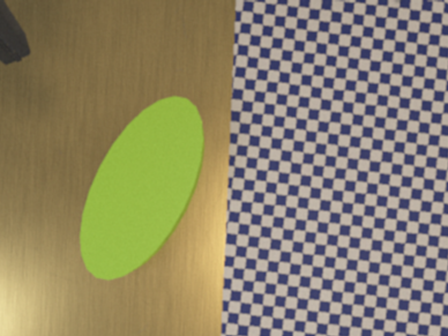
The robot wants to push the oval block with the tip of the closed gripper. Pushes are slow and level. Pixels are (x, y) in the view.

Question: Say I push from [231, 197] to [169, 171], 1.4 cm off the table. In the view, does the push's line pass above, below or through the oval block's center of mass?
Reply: Above it

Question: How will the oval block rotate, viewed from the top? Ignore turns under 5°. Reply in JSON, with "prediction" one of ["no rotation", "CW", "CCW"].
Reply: {"prediction": "CCW"}
